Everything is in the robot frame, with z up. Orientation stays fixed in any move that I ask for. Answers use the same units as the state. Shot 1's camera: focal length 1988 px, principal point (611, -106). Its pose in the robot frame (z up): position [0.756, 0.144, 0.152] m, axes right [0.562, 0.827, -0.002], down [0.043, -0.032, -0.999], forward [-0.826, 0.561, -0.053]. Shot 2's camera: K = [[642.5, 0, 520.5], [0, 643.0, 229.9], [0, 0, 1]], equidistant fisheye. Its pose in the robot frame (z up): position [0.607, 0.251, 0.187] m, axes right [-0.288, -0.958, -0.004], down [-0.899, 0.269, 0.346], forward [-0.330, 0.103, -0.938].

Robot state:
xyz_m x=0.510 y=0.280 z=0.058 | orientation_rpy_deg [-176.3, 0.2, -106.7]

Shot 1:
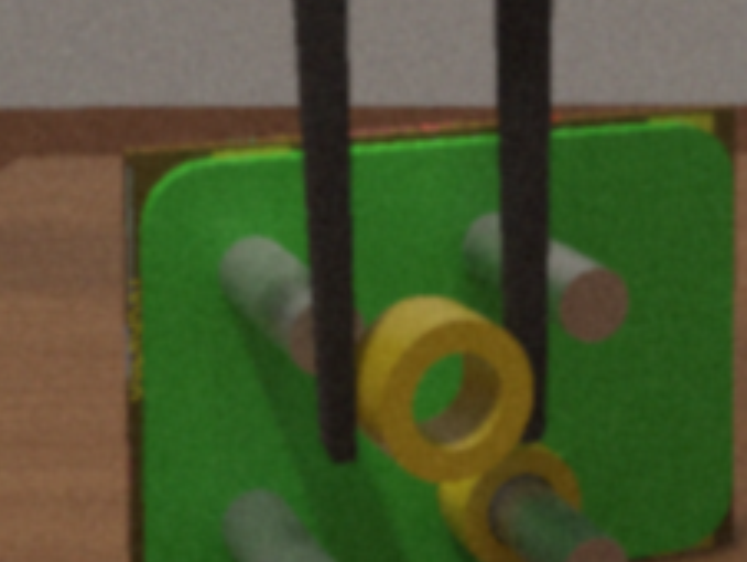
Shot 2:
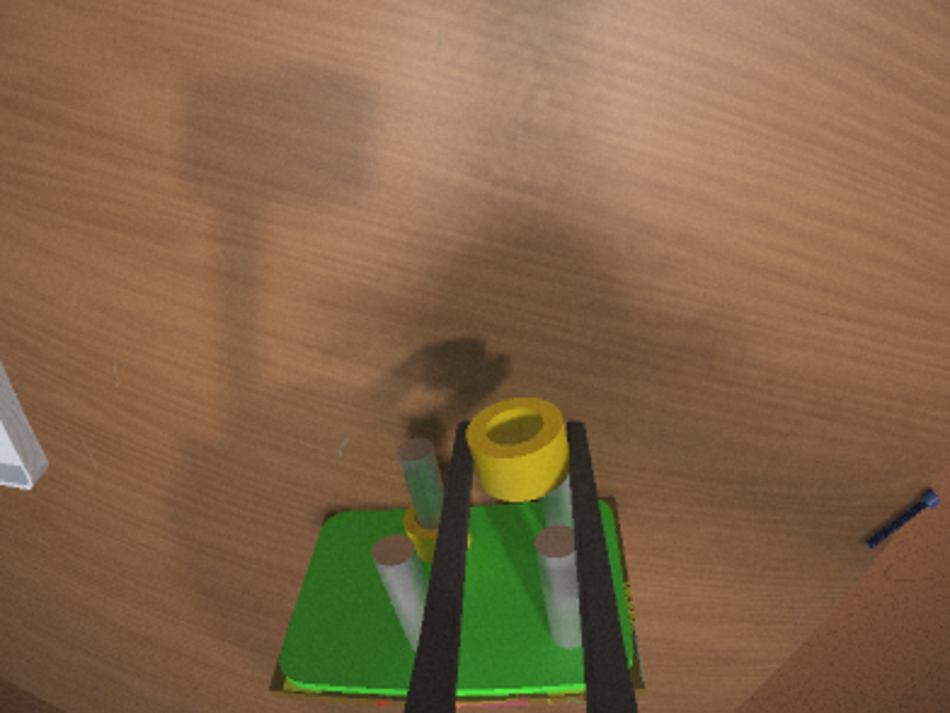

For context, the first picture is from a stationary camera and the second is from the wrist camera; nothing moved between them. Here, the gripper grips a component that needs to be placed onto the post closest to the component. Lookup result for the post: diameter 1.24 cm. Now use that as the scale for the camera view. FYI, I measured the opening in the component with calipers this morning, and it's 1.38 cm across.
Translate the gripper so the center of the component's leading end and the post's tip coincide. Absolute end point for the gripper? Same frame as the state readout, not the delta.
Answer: x=0.481 y=0.279 z=0.057
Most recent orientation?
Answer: [-176.3, 0.2, -106.7]
